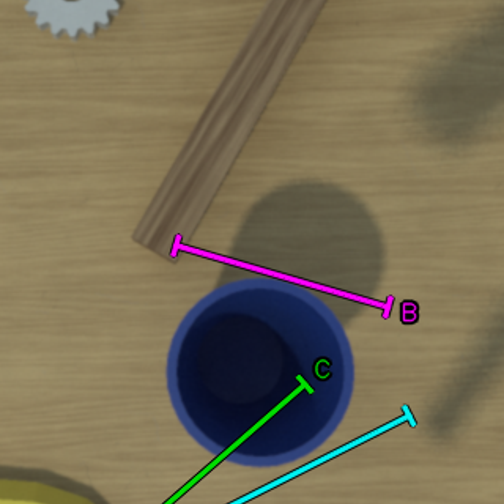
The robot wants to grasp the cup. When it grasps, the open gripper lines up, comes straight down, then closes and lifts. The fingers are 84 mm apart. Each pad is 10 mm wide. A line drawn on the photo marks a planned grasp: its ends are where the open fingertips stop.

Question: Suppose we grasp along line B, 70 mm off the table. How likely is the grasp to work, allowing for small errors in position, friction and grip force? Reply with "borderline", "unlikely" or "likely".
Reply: unlikely
